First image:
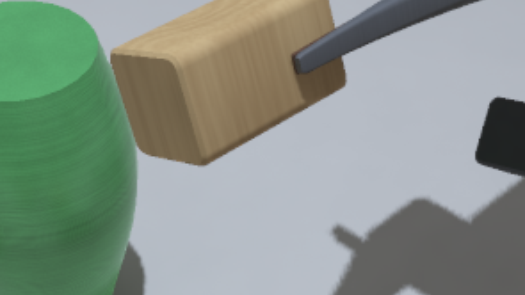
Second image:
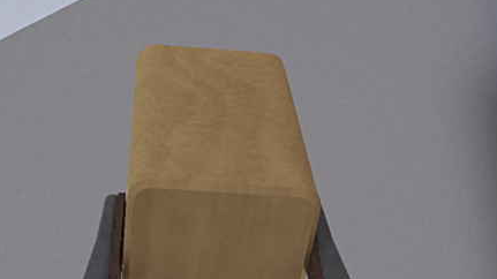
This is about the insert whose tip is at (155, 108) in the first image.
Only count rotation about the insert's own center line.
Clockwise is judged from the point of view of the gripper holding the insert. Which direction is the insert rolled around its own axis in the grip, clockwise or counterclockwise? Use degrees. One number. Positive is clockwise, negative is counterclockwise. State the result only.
+5

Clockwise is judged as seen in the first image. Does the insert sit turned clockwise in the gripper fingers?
no
